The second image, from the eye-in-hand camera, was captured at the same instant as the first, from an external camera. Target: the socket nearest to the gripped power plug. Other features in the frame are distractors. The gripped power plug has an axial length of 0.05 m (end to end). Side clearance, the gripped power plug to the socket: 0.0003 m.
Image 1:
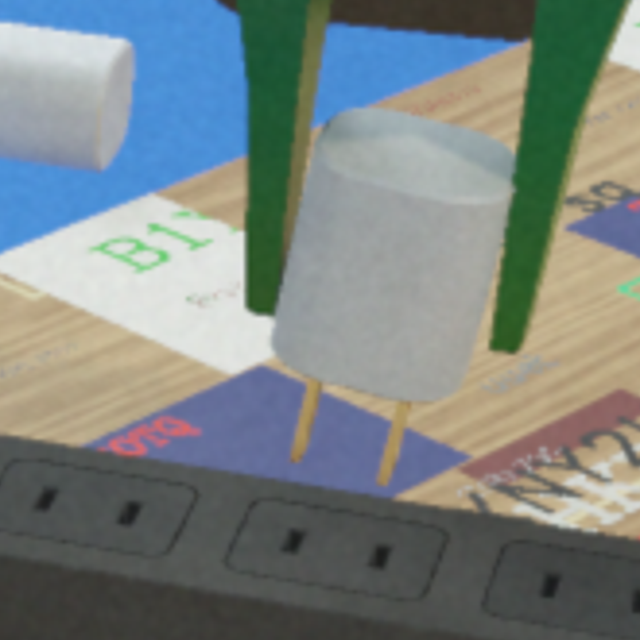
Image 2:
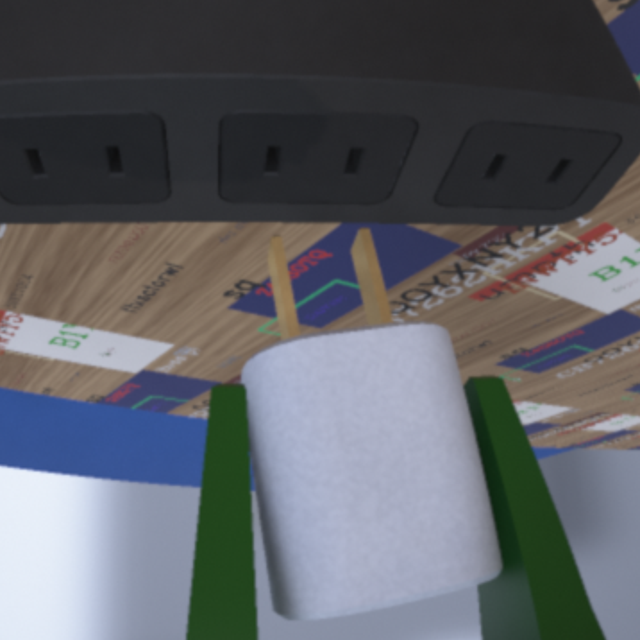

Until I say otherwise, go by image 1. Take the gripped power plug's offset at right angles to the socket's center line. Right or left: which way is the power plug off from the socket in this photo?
It's off to the left.
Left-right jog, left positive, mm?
-1 mm
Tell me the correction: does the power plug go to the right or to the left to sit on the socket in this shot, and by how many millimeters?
To the right, 1 millimeter
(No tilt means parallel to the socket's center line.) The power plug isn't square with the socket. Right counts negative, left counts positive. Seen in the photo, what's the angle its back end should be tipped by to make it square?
6°
